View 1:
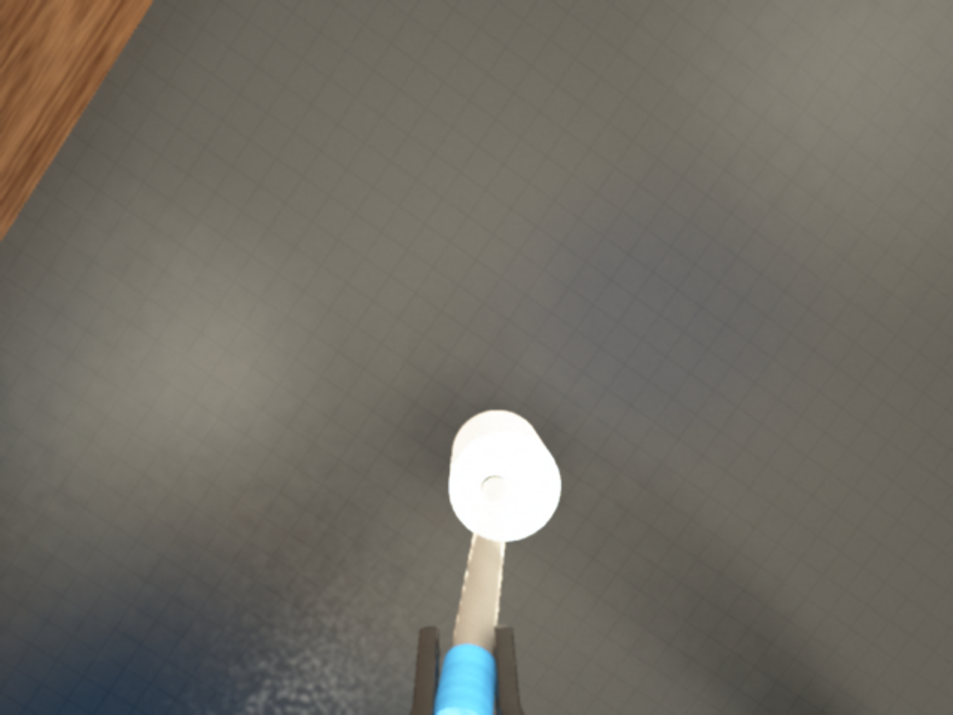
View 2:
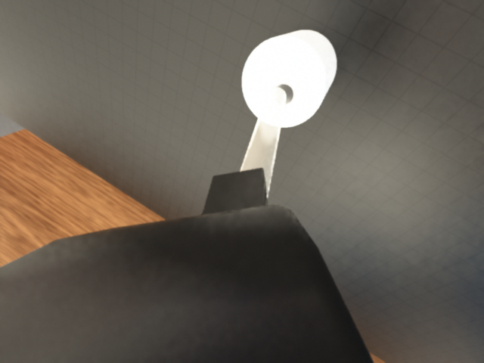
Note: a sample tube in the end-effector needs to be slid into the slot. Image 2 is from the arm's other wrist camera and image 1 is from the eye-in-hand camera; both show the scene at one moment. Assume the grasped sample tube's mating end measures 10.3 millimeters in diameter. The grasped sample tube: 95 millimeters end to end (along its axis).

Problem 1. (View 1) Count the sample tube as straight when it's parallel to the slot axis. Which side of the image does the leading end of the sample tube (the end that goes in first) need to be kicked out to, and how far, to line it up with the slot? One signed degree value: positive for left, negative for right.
10°
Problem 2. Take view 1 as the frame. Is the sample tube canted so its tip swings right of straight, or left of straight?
Right
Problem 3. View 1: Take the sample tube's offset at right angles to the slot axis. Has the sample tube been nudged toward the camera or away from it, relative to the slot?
Toward it
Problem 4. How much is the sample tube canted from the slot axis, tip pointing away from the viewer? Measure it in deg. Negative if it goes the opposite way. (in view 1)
-9
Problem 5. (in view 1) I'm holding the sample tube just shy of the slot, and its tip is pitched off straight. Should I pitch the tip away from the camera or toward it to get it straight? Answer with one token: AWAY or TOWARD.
AWAY
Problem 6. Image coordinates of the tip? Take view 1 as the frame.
[496, 487]
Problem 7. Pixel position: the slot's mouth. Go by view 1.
[493, 488]
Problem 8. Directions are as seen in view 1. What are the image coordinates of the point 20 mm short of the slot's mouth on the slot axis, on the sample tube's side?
[497, 507]
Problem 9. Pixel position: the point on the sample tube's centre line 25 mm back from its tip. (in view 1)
[491, 524]
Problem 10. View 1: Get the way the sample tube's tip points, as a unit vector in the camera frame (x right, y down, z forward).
[0.12, -0.24, 0.96]
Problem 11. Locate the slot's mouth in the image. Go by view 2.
[283, 95]
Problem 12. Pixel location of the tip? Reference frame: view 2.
[276, 96]
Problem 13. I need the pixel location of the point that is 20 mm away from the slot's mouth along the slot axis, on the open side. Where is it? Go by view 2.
[271, 106]
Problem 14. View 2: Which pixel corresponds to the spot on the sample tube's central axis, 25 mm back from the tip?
[270, 118]
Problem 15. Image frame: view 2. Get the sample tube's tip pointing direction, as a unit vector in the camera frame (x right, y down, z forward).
[0.21, -0.65, 0.73]
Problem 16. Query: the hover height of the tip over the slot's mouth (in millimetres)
4.9
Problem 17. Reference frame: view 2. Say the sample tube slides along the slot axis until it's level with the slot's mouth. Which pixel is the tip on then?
[278, 94]
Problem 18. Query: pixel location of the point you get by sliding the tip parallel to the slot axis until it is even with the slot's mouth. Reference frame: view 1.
[495, 483]
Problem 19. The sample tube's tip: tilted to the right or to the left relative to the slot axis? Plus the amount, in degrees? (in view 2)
12 degrees left
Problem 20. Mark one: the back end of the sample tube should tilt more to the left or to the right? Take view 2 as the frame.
left
